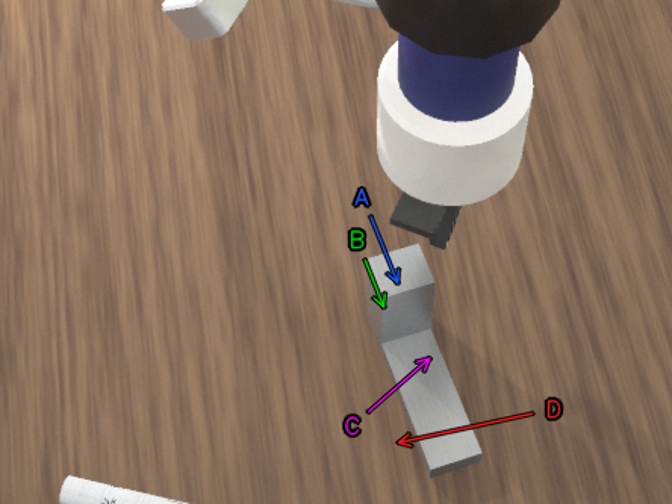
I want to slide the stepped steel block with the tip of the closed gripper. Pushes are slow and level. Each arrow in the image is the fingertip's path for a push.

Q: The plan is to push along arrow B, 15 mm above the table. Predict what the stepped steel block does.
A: It slides along with almost no turn.
